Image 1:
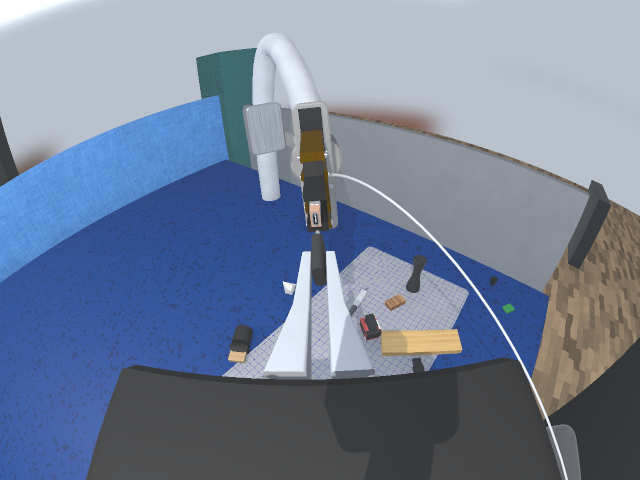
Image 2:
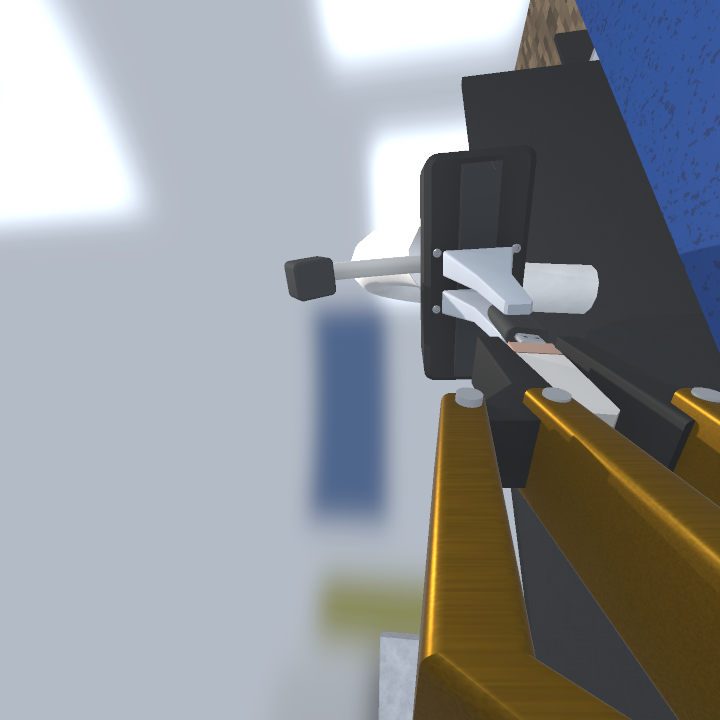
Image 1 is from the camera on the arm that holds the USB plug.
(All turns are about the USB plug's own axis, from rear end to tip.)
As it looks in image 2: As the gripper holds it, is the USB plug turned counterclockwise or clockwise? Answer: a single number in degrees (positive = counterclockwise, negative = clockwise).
-9
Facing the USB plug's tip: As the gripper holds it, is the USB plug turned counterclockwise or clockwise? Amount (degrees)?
clockwise, 9°
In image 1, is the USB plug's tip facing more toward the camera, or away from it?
away
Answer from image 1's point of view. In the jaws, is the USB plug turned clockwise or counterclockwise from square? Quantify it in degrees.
counterclockwise, 9°
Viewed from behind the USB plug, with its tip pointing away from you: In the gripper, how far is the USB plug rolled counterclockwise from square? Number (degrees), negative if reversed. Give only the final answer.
9
